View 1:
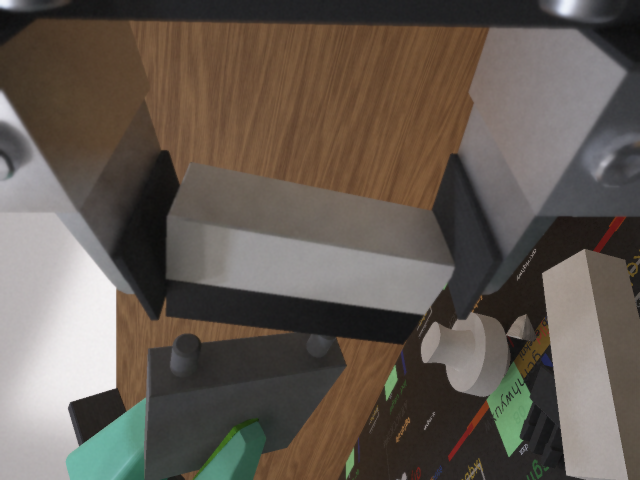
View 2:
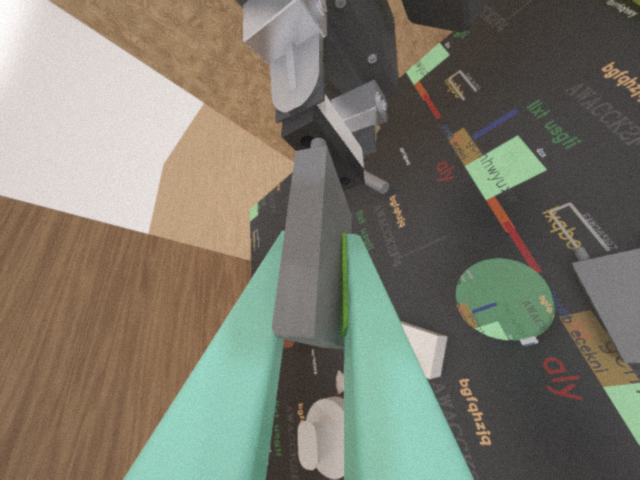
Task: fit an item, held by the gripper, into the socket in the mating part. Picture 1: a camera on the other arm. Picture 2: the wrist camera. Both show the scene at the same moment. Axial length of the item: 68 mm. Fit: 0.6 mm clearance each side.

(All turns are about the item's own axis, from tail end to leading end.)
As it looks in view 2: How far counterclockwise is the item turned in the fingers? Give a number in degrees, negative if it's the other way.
18.2
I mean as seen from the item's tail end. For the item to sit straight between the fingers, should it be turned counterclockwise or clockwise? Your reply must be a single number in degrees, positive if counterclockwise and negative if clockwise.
-18.2
